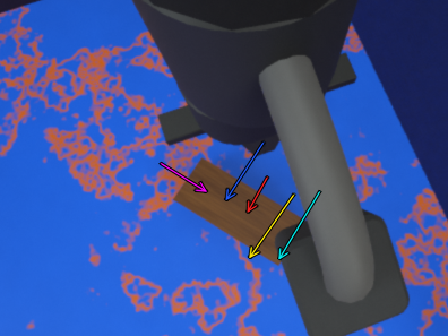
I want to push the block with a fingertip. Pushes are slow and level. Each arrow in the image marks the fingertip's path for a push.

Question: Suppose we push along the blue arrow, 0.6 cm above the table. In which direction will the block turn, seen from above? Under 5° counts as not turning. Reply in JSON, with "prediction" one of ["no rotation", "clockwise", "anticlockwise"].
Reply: {"prediction": "anticlockwise"}
